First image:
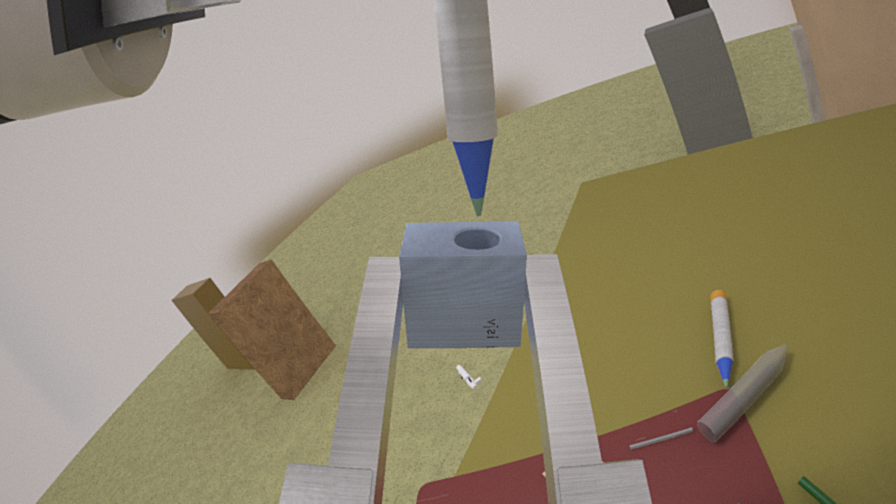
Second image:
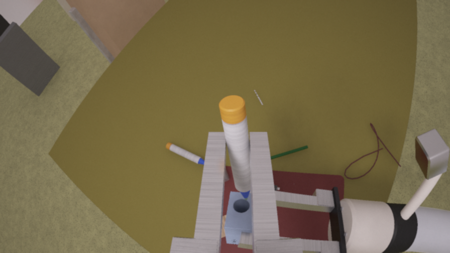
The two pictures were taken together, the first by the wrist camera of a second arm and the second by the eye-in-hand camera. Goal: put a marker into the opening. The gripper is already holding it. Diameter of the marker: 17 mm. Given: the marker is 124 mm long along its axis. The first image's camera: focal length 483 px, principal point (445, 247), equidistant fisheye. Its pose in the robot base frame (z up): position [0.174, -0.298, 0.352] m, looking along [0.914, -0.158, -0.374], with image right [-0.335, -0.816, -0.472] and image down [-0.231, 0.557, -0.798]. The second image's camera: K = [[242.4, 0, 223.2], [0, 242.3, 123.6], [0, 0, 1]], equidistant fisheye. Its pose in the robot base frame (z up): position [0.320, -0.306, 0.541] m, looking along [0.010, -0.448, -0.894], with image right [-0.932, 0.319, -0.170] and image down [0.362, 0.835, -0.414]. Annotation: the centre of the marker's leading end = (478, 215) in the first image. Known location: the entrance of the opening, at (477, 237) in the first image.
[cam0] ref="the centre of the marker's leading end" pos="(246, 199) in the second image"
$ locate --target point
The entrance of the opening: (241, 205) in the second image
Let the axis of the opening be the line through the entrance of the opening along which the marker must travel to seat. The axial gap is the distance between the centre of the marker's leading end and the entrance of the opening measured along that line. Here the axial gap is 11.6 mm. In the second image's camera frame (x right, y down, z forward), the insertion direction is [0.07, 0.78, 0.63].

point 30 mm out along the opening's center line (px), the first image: (476, 161)
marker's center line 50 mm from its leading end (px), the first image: (467, 74)
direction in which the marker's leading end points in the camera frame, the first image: [0.09, 0.91, 0.41]
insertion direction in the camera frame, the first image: [0.03, 0.88, 0.47]
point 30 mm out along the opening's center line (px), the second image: (240, 189)
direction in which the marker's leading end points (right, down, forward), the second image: [0.14, 0.73, 0.66]
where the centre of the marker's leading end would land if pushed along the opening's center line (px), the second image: (246, 205)
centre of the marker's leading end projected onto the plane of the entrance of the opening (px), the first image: (478, 244)
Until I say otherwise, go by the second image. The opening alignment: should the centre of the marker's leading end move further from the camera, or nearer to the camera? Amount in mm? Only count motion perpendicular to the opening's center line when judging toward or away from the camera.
0 mm
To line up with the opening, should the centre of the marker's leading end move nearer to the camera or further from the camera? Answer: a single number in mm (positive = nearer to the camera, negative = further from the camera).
0
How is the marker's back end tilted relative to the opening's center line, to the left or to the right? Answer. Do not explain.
left
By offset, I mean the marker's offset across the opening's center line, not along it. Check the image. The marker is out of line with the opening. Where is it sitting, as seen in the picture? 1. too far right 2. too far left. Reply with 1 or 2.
1
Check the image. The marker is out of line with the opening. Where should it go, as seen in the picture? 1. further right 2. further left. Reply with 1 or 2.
2
